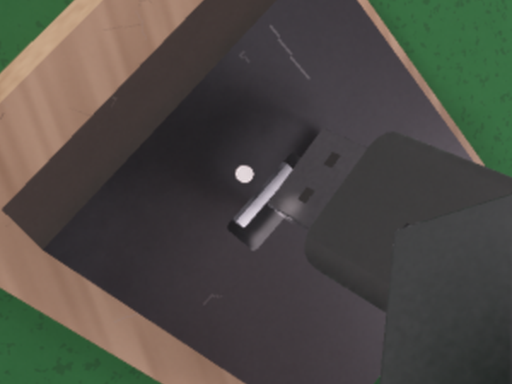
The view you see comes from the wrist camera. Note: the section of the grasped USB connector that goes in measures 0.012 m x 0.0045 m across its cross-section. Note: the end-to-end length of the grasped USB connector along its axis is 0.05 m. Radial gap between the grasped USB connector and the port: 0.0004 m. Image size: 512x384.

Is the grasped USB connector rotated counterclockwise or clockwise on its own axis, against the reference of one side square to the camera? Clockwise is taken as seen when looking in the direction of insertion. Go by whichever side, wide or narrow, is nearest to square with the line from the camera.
Clockwise
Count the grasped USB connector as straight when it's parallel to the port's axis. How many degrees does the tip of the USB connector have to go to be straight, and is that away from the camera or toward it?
2°, away from the camera
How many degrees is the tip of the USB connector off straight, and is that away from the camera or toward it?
2°, toward the camera
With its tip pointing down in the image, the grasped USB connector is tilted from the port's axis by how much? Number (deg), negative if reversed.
0
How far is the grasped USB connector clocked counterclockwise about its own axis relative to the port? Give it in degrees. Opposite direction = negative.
5
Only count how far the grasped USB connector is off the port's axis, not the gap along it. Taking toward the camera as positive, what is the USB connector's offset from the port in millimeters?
-1.6 mm
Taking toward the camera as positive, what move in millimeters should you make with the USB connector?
1.6 mm
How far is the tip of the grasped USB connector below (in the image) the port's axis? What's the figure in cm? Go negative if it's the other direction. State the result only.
-0.49
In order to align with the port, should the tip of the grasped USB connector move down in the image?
Yes
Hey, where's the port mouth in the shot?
(273, 201)
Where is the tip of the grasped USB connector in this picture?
(306, 175)
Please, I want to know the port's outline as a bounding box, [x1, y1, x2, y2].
[225, 150, 319, 252]
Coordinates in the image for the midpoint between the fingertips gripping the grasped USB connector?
(505, 256)
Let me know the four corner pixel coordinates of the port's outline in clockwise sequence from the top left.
(293, 150), (319, 177), (254, 252), (225, 227)
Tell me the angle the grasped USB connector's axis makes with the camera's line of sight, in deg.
35
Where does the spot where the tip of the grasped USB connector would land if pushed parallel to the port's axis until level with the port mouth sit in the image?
(301, 173)
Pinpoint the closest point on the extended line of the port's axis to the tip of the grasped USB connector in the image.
(278, 204)
